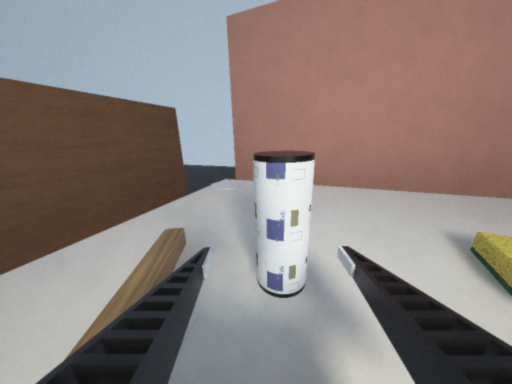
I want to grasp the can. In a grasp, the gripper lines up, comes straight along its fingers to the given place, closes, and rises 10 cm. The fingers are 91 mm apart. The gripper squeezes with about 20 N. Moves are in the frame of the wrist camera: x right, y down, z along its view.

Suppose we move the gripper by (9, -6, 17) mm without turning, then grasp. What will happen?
The fingers miss it, and close on air.

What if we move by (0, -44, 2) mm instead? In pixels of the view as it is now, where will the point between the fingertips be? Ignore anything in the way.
(274, 192)

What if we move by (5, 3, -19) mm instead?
(285, 266)

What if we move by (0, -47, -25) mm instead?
(279, 187)

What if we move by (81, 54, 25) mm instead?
(364, 303)
